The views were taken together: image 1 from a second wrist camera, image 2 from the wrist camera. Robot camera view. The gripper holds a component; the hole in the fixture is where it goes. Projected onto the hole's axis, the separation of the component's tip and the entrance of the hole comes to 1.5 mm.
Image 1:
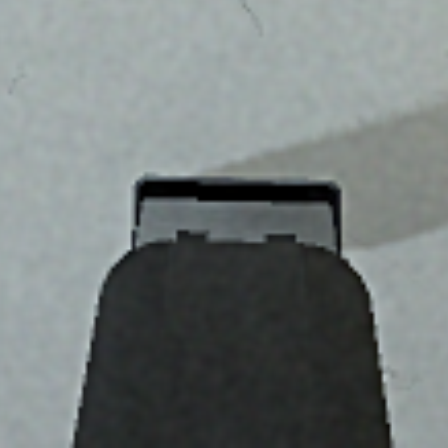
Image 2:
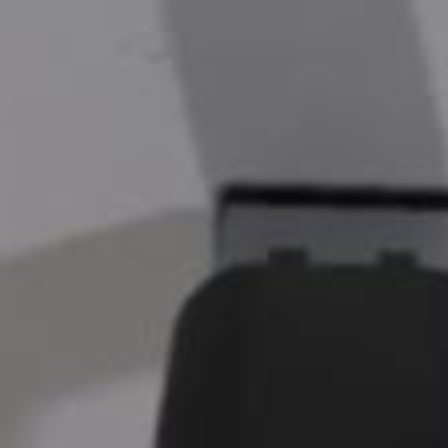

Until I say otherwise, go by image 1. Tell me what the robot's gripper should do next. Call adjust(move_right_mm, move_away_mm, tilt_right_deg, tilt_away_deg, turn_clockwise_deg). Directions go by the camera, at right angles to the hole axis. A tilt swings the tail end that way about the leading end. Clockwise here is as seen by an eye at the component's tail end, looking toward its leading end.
adjust(0.0, -0.1, 0, 0, 0)
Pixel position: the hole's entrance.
(236,223)
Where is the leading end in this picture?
(236,235)
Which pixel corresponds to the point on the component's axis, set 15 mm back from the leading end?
(234,355)
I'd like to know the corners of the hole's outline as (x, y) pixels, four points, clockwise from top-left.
(138,179), (337,185), (335,267), (137,261)
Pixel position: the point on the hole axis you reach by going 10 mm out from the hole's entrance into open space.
(235,297)
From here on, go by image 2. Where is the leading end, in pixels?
(342,251)
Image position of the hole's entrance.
(342,240)
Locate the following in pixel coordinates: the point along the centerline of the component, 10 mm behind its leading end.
(341,349)
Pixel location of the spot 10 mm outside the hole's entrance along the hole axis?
(340,336)
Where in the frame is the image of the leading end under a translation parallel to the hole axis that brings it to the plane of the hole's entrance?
(342,238)
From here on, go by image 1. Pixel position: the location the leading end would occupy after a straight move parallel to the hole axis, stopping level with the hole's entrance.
(236,225)
